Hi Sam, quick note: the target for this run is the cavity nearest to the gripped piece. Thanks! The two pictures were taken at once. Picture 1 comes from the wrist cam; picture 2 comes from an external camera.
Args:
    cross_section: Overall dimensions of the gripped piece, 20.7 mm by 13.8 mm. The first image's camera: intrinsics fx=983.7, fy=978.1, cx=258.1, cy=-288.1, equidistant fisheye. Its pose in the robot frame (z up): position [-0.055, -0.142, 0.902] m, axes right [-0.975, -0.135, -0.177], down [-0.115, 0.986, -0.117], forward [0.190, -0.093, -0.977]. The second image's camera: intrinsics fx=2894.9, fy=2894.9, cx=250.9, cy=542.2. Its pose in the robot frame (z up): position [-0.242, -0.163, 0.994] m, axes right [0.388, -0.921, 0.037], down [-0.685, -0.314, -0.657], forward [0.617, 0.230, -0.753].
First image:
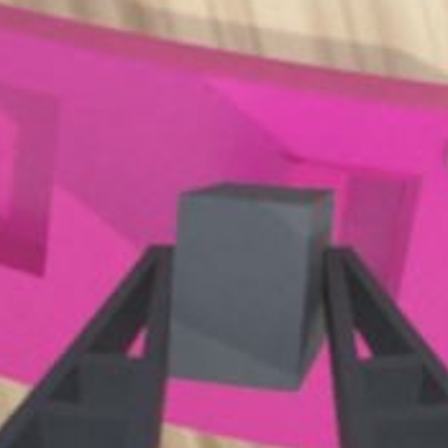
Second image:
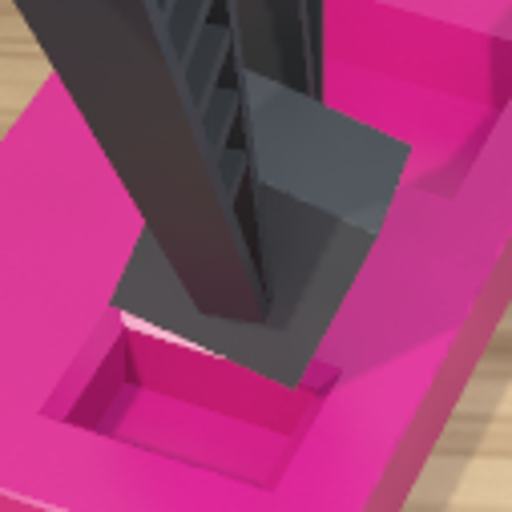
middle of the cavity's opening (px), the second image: (191, 391)
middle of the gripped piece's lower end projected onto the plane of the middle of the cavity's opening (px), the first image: (284, 242)
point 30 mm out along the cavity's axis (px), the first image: (301, 365)
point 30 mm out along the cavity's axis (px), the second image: (198, 171)
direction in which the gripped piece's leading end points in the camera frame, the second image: [-0.32, 0.57, 0.76]
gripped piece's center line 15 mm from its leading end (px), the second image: (267, 207)
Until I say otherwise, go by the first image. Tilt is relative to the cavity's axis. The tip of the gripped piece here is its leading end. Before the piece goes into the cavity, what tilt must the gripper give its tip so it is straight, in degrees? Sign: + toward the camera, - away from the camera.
+16°
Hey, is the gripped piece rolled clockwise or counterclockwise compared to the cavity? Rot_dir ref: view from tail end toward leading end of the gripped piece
counterclockwise
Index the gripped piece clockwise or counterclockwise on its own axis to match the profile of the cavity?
clockwise
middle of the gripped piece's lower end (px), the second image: (220, 304)
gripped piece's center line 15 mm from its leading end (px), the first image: (253, 281)
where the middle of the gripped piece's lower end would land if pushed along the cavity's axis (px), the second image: (218, 350)
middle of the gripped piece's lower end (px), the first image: (275, 263)
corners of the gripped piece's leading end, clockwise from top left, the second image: (148, 218), (328, 302), (293, 391), (107, 305)
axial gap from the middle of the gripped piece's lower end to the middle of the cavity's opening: 7 mm
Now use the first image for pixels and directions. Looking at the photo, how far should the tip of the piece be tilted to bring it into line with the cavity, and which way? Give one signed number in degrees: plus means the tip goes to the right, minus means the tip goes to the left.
-5°
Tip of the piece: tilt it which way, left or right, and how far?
5° to the left
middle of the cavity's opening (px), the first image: (333, 251)
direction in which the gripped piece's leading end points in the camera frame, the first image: [0.18, 0.40, 0.90]
